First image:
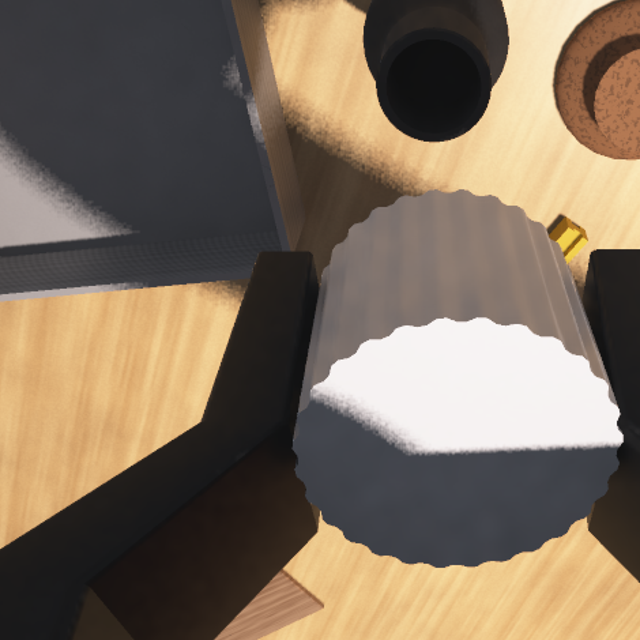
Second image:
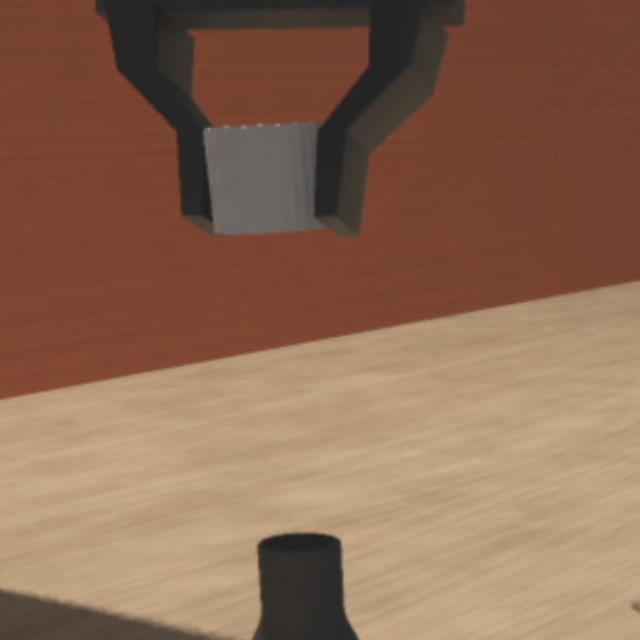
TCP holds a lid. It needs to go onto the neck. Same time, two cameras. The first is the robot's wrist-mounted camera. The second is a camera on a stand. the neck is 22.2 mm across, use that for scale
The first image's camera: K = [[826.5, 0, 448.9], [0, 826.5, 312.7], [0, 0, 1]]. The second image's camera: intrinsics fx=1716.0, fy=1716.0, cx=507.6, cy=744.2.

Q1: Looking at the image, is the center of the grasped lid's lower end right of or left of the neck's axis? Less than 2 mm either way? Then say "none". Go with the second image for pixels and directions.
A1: left
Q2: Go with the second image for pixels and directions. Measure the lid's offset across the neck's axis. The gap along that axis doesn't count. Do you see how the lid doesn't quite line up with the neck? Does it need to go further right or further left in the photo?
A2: It needs to go further right.
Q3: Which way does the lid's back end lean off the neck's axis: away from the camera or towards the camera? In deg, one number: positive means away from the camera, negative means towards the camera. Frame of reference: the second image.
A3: 1
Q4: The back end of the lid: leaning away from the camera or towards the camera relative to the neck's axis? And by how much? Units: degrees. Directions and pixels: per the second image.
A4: away, 1°
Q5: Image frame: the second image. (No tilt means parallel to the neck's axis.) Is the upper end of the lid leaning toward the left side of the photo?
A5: Yes
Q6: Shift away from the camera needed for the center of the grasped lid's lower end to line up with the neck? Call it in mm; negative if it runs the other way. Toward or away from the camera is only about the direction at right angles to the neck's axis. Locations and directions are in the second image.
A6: -0.8
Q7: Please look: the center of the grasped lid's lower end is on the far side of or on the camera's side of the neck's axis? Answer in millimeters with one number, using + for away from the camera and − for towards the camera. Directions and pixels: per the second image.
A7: 0.8
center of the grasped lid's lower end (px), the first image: (446, 307)
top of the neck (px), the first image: (433, 87)
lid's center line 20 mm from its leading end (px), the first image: (456, 424)
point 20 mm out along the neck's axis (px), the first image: (431, 123)
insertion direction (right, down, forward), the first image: [0.00, -0.54, 0.84]
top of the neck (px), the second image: (299, 541)
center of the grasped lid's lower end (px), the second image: (272, 229)
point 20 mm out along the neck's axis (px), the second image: (295, 466)
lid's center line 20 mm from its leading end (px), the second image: (263, 143)
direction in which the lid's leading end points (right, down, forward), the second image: [0.05, 0.94, 0.35]
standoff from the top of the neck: 79.2 mm
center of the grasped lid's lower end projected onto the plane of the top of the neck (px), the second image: (289, 541)
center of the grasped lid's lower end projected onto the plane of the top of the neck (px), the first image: (447, 87)
